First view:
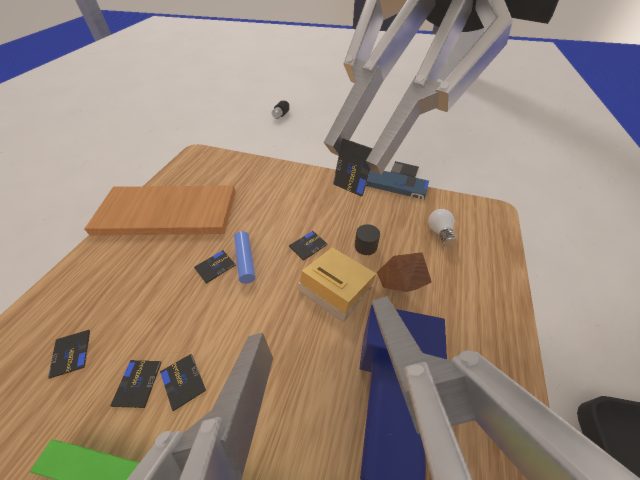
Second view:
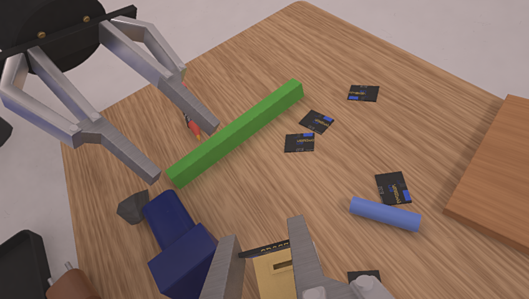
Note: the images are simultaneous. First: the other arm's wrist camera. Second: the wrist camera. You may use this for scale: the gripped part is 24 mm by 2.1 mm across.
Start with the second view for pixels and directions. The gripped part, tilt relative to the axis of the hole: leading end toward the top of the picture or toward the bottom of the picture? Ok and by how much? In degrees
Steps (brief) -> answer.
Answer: Leading end at [273, 250]
30 mm back along its center line: [265, 248]
If it were straight, that would be at [261, 241]
The difference has a component of 6.8 px toward the bottom of the picture
At about 2.35 px/mm, that's 6.8 / 2.35 = 2.9 mm
Its rear end leans asin(2.9 / 30) = 6° that way, so its leading end points toward the top of the picture
=> 6 degrees up
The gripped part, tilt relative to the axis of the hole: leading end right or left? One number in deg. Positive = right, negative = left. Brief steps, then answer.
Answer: Leading end at [273, 250]
30 mm back along its center line: [265, 248]
If it were straight, that would be at [261, 241]
The difference has a component of 4.3 px right
At about 2.22 px/mm, that's 4.3 / 2.22 = 1.9 mm
Its rear end leans asin(1.9 / 30) = 4° that way, so its leading end points left
=> -4
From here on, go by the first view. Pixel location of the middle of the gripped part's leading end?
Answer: [347, 190]
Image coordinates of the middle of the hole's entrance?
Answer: [330, 275]
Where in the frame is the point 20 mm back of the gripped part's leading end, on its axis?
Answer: [354, 162]
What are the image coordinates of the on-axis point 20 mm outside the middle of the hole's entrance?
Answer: [333, 258]
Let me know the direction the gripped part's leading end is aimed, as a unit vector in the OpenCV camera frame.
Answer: [-0.17, 0.83, 0.53]
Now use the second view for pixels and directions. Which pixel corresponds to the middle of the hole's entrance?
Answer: [289, 263]
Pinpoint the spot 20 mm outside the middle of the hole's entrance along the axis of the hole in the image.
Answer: [285, 260]
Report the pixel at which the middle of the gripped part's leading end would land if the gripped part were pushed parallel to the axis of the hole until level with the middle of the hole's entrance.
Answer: [291, 264]
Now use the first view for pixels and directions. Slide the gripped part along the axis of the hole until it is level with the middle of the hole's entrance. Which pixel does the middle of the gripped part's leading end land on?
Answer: [329, 273]
